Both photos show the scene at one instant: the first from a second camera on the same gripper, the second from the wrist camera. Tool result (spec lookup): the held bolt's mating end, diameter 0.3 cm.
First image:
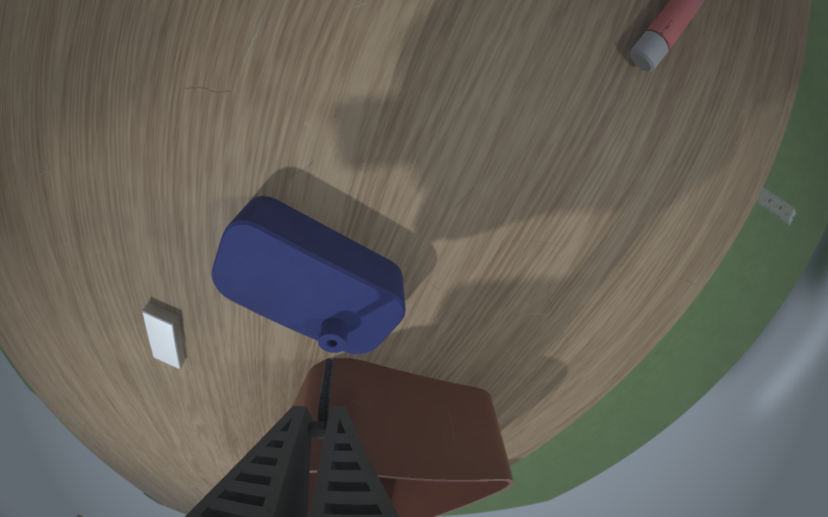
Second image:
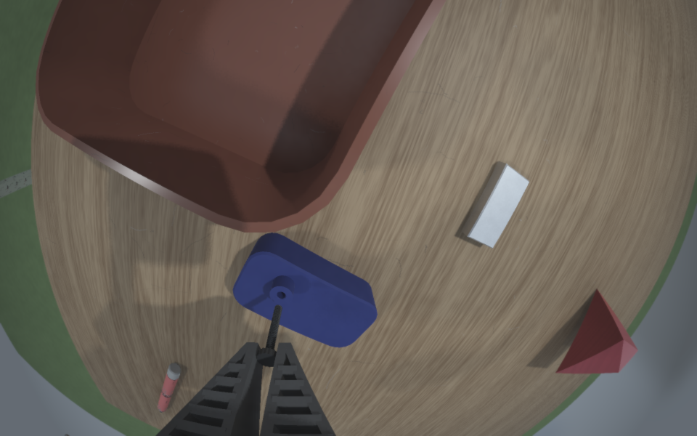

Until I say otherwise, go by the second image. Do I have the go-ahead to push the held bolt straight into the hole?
Yes. It's lined up and straight, so slide it straight in.
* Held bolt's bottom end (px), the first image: (329, 360)
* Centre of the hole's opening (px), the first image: (332, 343)
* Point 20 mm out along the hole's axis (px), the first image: (325, 394)
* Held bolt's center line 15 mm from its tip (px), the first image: (324, 400)
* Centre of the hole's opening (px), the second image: (281, 295)
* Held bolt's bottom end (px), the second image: (278, 307)
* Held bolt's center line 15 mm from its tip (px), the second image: (272, 335)
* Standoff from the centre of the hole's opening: 7.2 mm
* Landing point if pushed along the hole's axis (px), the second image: (281, 295)
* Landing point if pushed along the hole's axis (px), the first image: (332, 343)
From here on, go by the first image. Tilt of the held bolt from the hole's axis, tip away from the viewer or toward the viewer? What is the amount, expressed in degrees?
0 deg
